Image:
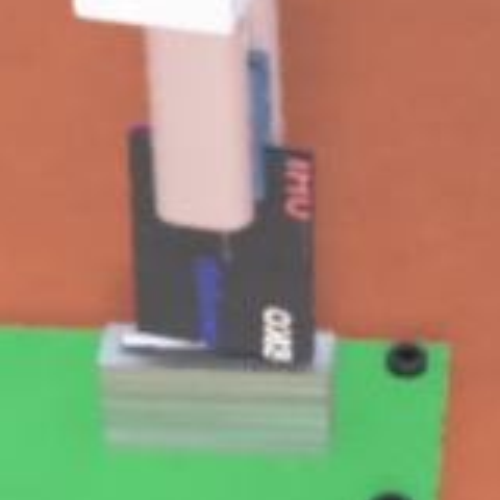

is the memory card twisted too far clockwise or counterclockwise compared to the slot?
clockwise
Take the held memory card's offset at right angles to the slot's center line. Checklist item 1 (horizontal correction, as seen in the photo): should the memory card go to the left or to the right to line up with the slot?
Left
